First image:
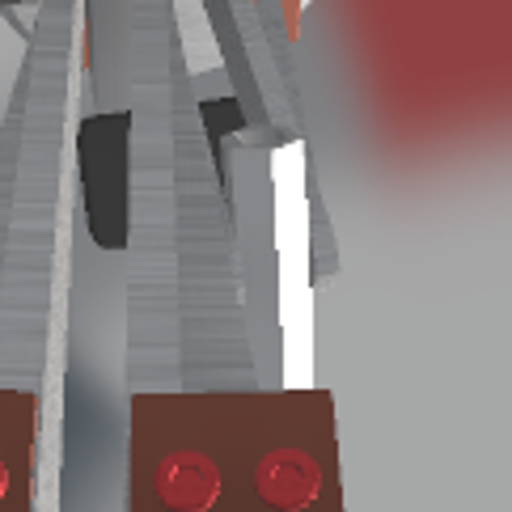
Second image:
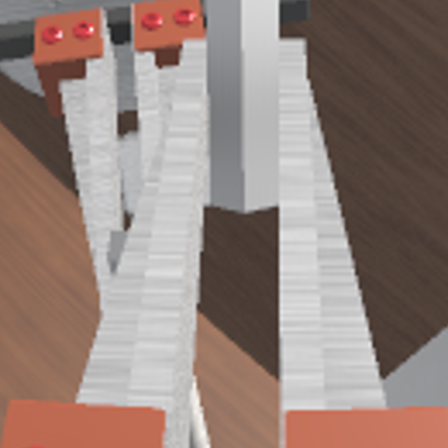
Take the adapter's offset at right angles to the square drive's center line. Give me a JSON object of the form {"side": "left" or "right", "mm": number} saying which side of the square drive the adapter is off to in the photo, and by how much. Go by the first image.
{"side": "right", "mm": 22.0}

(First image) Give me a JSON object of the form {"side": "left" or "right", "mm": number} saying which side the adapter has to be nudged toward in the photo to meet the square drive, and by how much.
{"side": "left", "mm": 22.0}

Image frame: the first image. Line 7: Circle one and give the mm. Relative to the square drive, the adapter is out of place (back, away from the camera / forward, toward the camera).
Back, away from the camera, 2.0 mm

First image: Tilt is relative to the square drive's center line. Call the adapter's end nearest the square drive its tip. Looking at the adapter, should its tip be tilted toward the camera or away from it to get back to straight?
toward

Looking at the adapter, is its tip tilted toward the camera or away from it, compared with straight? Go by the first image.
away

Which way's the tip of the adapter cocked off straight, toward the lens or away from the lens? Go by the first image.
Away

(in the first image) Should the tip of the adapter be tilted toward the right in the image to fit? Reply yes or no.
yes
